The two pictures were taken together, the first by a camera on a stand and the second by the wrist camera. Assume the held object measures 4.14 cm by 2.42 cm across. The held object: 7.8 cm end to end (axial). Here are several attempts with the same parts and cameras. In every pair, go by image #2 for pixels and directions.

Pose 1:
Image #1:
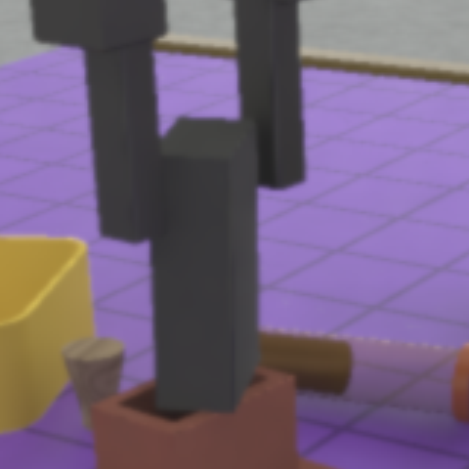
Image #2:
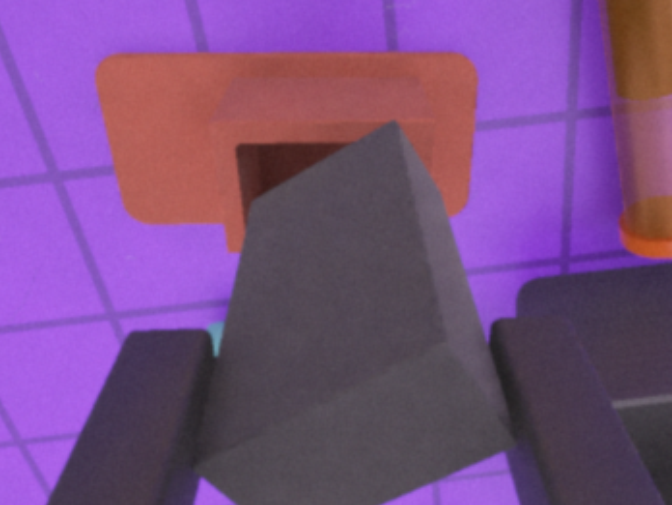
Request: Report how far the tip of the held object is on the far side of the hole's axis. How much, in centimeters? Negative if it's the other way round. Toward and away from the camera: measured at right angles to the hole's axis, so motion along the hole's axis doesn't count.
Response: 0.2
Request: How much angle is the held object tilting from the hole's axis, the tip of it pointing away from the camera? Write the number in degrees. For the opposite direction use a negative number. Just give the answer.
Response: -2.3
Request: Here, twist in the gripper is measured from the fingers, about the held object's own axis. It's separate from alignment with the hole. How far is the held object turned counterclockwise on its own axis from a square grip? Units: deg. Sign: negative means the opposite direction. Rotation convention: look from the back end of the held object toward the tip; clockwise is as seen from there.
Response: 31.0
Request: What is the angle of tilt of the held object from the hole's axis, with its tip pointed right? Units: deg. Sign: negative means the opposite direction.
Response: -0.7
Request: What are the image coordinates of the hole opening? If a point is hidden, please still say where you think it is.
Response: (326, 190)
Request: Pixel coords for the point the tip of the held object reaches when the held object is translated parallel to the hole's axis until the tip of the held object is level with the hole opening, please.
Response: (347, 196)

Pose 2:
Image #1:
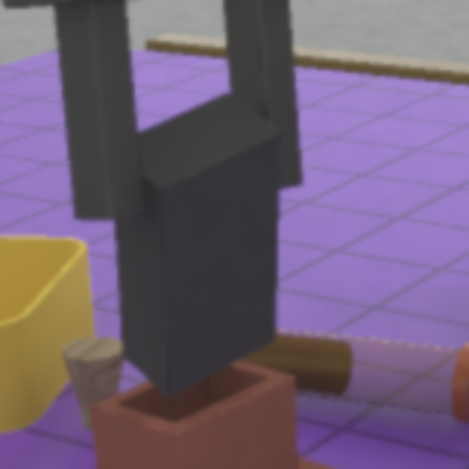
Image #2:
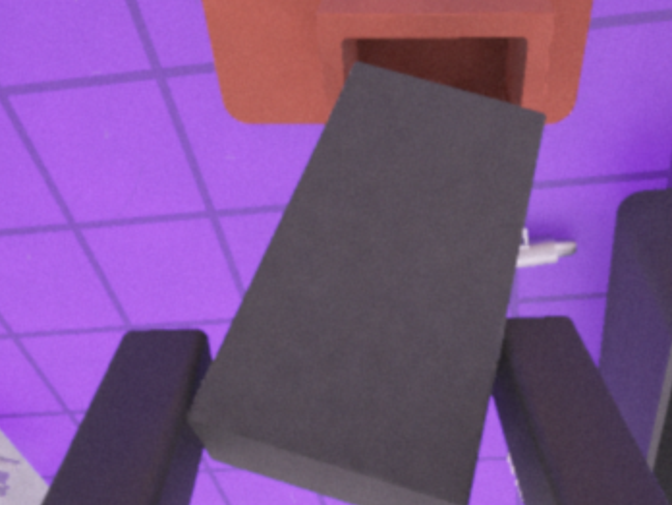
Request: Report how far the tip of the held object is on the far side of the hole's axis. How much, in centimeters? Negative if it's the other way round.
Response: 0.2
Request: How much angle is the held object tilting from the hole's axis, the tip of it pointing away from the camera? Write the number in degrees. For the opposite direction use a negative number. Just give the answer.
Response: -16.6
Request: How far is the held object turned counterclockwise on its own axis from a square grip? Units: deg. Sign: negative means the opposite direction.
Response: -3.2
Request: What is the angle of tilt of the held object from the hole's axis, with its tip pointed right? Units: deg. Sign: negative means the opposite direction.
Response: 14.6
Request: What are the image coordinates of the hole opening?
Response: (433, 89)
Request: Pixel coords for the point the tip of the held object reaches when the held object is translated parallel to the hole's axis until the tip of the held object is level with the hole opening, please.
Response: (439, 98)
